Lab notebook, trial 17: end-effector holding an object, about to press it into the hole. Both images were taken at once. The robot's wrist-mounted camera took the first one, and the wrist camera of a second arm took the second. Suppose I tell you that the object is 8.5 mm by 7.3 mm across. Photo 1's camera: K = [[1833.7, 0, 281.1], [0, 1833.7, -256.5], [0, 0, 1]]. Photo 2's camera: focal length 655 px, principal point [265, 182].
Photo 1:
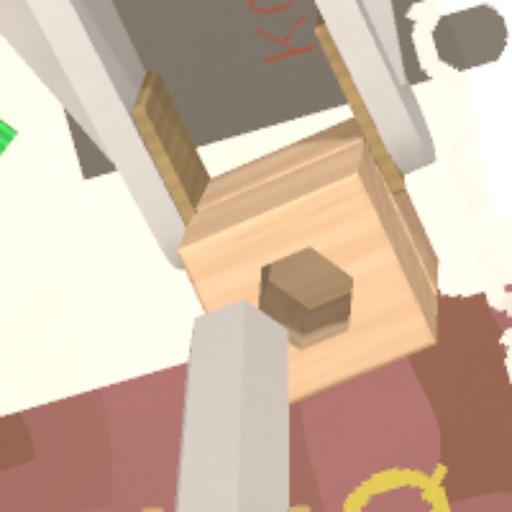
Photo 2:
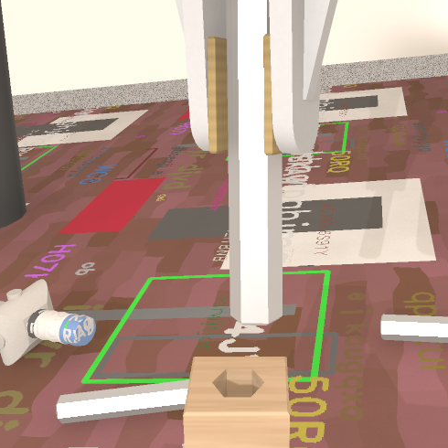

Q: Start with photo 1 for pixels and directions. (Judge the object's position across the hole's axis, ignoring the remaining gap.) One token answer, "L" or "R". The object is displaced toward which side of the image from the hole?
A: L
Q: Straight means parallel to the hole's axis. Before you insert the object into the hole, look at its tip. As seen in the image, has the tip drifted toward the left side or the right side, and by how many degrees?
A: The left side, 8 degrees
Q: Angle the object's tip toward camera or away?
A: away
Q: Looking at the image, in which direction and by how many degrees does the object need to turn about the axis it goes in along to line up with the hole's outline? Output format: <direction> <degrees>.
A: counterclockwise 3
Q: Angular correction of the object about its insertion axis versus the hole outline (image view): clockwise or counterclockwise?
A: counterclockwise
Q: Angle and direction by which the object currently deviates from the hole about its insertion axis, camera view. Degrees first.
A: 3° clockwise
